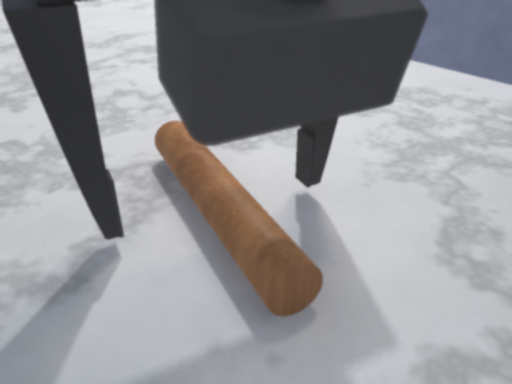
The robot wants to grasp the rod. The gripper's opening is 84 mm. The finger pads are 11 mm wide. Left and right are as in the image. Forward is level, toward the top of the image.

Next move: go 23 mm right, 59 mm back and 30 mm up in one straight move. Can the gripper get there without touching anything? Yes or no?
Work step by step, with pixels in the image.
Path of the gripper's tip: (218, 204) to (276, 225)
Height above the table: 6 mm to 37 mm
Nothing is in the way.
Answer: Yes
